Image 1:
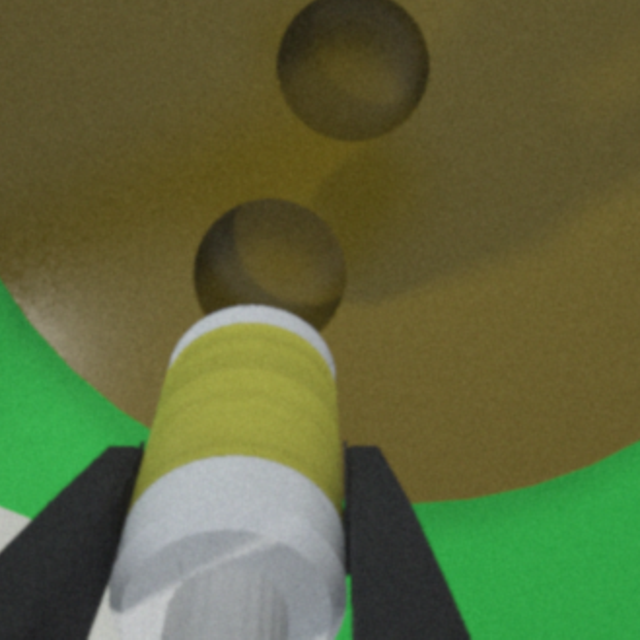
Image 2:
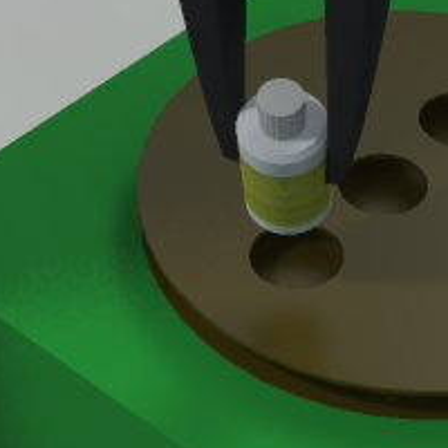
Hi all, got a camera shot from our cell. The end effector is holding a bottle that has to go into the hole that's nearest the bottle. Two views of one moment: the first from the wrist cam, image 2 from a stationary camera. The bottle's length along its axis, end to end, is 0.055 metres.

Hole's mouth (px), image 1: (269, 275)
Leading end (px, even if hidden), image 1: (252, 372)
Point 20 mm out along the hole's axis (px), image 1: (260, 308)
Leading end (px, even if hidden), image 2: (289, 201)
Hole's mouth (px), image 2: (296, 254)
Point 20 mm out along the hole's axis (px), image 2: (296, 213)
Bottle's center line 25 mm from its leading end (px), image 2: (285, 157)
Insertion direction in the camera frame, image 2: [-0.05, 0.64, 0.77]
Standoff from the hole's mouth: 32.1 mm
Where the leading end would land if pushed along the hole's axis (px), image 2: (289, 268)
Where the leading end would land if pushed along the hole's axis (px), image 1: (268, 306)
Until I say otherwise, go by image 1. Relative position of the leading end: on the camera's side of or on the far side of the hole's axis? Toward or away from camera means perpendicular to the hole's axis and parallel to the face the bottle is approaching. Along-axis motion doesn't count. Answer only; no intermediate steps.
Far side
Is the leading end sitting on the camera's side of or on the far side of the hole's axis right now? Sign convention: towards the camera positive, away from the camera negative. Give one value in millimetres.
-6.8
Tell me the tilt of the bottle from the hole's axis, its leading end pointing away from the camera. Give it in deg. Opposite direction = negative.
-12.4
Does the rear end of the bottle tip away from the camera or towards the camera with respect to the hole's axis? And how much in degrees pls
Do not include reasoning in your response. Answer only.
12.4° away
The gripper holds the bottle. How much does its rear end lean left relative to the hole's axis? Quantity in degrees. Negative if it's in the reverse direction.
-5.0
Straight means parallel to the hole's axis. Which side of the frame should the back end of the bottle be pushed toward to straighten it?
Left
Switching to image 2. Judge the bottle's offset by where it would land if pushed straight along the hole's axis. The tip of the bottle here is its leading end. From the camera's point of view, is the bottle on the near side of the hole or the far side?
The near side.
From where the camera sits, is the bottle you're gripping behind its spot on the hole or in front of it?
In front
